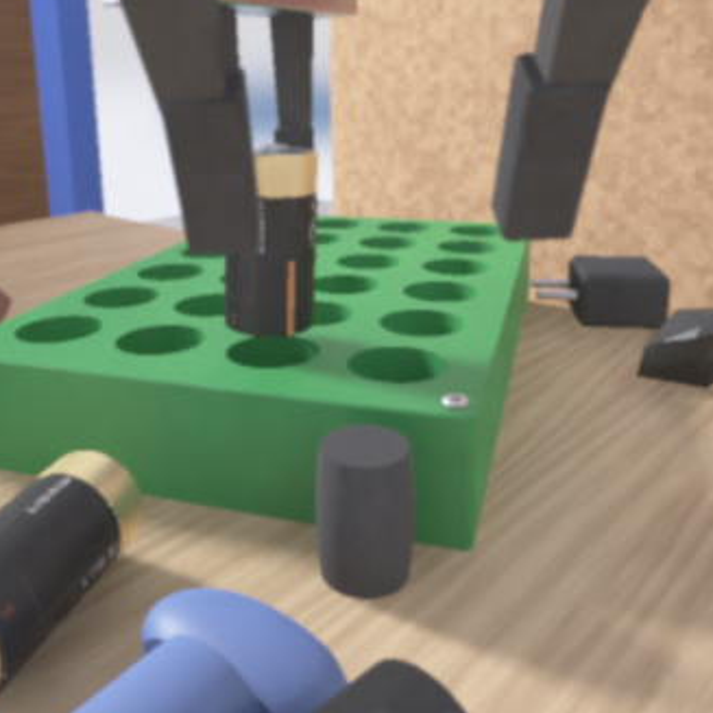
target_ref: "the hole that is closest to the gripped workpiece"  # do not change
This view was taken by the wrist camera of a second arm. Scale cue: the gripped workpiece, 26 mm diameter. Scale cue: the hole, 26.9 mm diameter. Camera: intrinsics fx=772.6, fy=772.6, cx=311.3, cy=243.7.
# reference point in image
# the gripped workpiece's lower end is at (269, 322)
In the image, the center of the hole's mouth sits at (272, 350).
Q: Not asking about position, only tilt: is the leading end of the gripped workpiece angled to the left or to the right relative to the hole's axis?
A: left

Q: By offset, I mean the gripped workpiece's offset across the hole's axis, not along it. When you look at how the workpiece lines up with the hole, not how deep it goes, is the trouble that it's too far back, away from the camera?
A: Yes

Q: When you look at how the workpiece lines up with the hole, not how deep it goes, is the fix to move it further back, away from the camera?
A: No
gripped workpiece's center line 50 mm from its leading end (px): (271, 150)
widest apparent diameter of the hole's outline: 94 px
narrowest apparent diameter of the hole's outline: 34 px
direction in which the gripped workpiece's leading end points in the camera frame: [-0.02, 0.97, 0.23]
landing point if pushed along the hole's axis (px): (270, 344)
